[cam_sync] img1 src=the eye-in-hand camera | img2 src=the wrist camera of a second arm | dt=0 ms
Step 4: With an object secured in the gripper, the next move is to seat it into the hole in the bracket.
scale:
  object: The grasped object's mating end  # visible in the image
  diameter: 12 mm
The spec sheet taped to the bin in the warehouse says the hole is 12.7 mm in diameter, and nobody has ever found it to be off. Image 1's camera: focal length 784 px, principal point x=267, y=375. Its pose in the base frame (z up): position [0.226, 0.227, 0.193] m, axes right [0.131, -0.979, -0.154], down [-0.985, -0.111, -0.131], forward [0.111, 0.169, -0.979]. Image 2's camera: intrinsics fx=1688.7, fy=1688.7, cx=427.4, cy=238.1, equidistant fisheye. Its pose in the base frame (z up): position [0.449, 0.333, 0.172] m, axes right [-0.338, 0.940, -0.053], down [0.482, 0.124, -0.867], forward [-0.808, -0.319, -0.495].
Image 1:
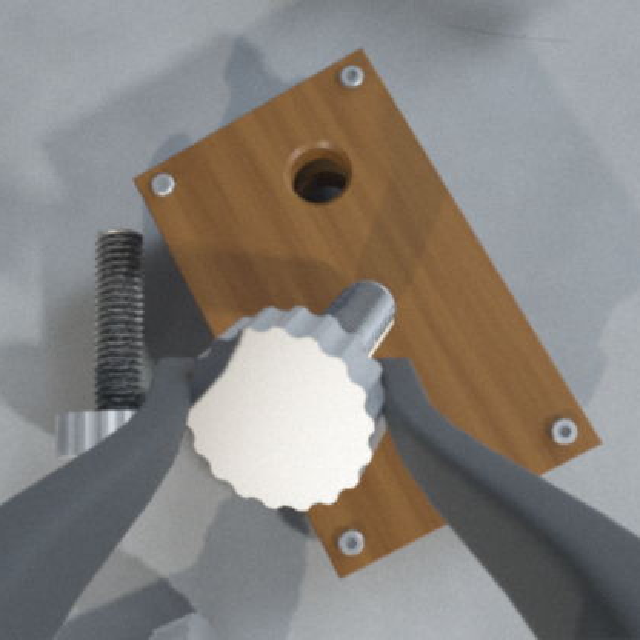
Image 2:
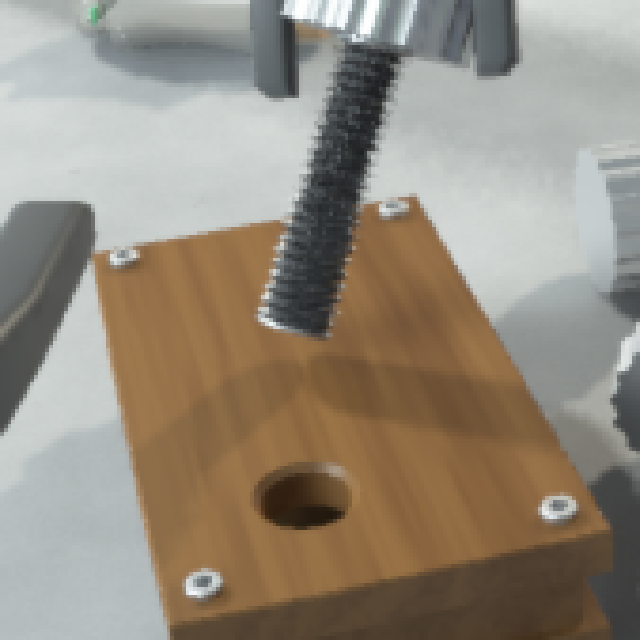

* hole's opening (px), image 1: x=317, y=173
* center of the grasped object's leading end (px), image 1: x=367, y=307
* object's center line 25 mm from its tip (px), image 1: x=332, y=351
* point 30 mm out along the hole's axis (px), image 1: x=302, y=109
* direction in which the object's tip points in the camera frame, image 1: [0.35, -0.38, 0.86]
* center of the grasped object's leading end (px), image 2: x=292, y=329
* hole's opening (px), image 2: x=305, y=494
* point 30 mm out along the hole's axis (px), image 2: x=283, y=306
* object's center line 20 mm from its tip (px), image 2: x=329, y=200
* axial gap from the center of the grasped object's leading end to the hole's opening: 5.7 mm
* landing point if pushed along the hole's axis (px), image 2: x=296, y=361
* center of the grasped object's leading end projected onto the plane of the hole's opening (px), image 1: x=368, y=313
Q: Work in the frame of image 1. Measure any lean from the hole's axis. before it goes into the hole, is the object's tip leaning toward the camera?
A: no
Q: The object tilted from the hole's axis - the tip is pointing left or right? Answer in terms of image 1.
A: right
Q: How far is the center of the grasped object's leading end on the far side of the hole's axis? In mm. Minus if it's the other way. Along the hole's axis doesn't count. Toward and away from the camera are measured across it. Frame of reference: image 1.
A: -32.5
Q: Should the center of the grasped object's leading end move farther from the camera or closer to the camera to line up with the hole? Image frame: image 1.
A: farther
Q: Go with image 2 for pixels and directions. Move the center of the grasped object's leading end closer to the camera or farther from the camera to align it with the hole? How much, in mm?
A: 32.8 mm closer
